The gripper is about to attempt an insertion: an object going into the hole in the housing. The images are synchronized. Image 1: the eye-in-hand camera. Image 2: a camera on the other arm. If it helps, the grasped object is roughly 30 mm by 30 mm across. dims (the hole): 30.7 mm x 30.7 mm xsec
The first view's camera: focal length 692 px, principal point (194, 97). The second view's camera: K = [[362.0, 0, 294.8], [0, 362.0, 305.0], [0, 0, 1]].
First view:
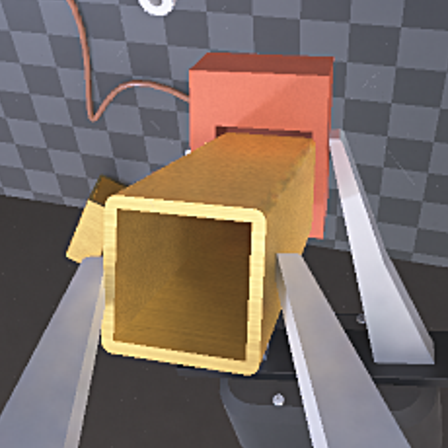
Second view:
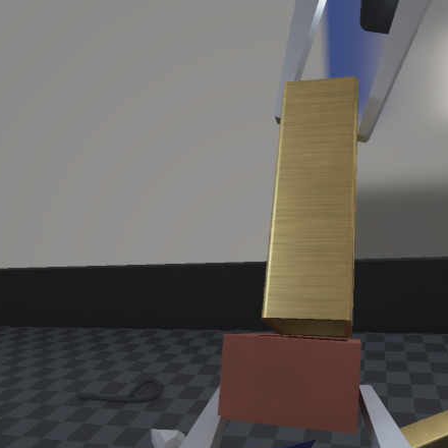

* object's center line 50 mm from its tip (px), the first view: (233, 220)
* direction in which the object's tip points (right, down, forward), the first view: [0.26, -0.07, 0.96]
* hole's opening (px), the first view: (262, 174)
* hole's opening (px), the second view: (305, 337)
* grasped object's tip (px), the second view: (310, 328)
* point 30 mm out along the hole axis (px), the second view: (310, 256)
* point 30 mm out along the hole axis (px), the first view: (247, 214)
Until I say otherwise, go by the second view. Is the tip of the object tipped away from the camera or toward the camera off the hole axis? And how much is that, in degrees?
toward, 12 degrees
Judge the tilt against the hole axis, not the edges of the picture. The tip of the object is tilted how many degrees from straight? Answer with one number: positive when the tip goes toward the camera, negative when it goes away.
+12°
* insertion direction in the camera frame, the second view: [-0.06, 1.00, -0.06]
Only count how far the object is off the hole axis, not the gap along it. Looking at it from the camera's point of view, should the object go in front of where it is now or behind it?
behind
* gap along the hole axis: 3.5 mm
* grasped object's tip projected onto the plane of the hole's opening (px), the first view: (267, 178)
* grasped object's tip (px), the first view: (266, 182)
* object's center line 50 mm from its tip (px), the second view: (317, 205)
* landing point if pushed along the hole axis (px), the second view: (309, 338)
